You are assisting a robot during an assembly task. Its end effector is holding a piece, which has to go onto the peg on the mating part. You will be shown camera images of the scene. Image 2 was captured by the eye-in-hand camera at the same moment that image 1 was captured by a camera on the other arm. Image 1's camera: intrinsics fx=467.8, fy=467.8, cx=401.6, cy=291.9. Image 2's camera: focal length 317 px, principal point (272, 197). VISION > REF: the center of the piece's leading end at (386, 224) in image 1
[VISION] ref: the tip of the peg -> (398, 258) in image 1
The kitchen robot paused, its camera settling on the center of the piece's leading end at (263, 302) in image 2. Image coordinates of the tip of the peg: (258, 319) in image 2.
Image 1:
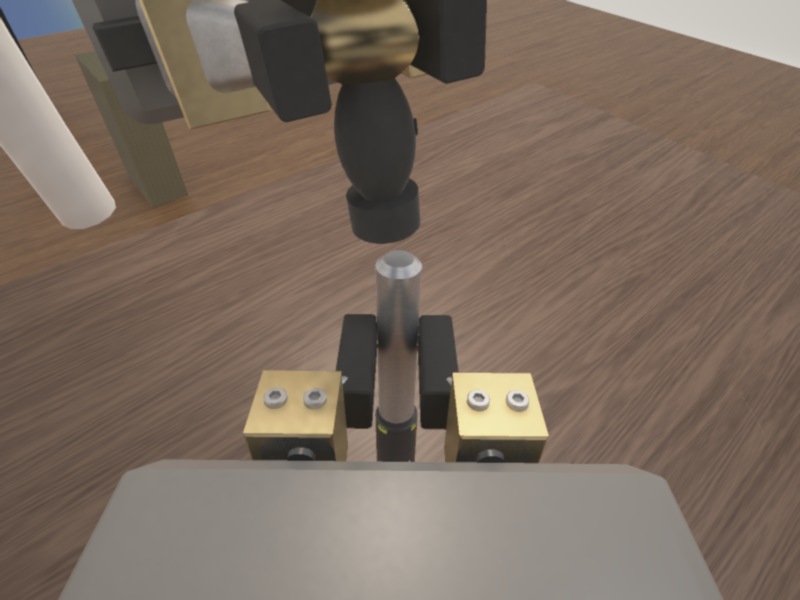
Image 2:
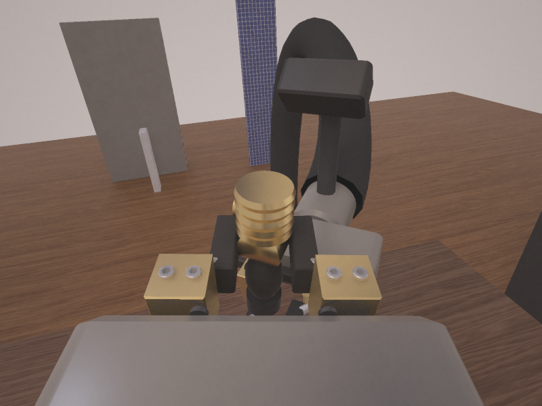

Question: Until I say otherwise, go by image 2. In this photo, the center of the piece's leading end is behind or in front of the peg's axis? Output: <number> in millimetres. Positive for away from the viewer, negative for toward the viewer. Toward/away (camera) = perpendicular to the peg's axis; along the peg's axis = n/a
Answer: 0.6
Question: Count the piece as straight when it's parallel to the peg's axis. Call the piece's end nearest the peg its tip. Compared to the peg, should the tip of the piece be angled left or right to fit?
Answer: Right.
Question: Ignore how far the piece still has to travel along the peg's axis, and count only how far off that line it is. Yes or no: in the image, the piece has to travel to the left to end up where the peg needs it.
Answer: Yes
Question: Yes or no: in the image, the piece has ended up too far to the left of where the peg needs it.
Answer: No
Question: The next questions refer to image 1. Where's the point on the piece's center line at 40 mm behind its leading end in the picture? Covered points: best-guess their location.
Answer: (362, 30)
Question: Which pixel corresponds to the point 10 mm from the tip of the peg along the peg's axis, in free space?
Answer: (399, 223)
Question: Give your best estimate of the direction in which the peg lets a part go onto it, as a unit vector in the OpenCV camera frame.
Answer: [-0.02, 0.78, 0.62]
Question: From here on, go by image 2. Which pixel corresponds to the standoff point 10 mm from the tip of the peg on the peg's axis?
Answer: (255, 307)
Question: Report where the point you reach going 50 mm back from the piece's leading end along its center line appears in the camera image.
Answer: (264, 221)
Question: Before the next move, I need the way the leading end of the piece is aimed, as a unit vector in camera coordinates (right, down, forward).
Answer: [-0.02, 0.80, 0.60]
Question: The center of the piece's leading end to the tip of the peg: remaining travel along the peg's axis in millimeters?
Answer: 11.4 mm
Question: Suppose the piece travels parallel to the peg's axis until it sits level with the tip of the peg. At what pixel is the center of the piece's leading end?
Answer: (266, 316)
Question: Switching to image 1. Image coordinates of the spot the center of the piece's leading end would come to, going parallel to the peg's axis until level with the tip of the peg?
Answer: (386, 265)
